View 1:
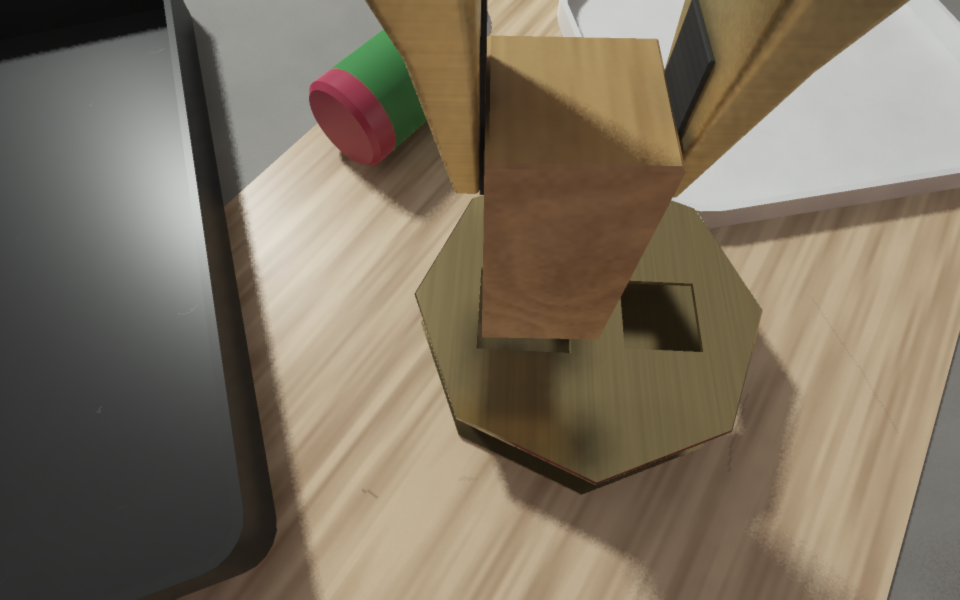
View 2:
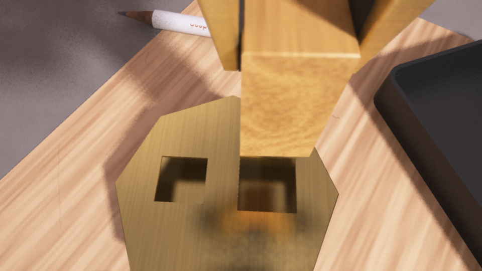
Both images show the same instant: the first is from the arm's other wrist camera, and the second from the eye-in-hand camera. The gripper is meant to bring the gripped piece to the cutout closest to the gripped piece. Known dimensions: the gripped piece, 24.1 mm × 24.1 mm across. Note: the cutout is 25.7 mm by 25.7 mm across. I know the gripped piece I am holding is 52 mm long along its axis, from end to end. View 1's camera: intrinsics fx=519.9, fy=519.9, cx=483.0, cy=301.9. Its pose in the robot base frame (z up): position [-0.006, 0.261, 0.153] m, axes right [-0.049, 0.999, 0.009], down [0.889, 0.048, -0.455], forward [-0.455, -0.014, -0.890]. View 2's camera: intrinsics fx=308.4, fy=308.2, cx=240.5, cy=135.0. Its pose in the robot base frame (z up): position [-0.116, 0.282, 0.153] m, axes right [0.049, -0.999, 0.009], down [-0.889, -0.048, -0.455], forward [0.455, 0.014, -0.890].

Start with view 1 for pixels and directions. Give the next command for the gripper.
Shift the gripped piece 2.4 mm left and 10.8 mm farther from the camera. Then slide it straight in.
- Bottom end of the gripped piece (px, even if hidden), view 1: (538, 288)
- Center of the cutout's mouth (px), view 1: (524, 308)
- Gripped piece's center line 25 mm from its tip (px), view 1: (552, 220)
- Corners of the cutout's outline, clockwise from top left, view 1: (481, 267), (568, 271), (570, 353), (476, 348)
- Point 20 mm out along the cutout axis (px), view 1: (530, 272)
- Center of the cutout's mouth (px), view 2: (267, 183)
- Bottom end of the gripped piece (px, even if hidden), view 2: (273, 126)
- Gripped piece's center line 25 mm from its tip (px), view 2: (281, 86)
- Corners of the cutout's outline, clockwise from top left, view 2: (240, 155), (295, 158), (297, 213), (237, 210)
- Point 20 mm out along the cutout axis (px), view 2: (271, 166)
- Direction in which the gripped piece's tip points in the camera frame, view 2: [-0.01, 0.46, 0.89]
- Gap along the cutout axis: 32.1 mm
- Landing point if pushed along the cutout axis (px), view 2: (266, 160)
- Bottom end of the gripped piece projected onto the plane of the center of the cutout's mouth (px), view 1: (526, 344)
